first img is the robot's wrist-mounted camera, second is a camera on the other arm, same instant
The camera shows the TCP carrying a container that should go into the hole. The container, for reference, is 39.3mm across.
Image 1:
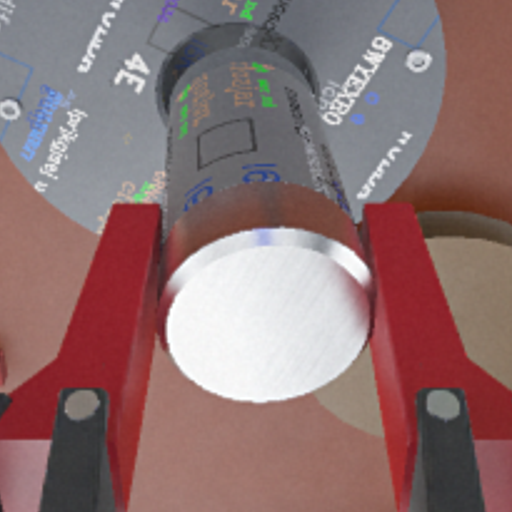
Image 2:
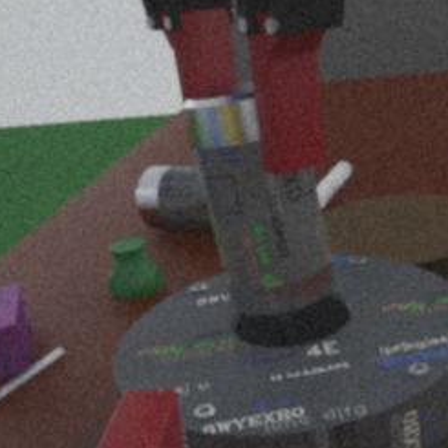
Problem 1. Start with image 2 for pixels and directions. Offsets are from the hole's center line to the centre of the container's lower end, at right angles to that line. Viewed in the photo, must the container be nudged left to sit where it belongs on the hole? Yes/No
No
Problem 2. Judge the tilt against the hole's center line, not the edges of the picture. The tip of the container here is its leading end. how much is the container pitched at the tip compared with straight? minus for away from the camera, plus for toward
+4°
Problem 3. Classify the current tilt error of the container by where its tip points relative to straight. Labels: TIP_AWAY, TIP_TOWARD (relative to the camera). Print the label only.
TIP_TOWARD
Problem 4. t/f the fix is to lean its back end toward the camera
true
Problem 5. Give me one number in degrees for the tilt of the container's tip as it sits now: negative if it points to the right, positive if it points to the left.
-5°
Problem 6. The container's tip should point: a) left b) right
a
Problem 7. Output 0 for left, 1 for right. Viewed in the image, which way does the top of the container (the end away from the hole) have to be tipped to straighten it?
1
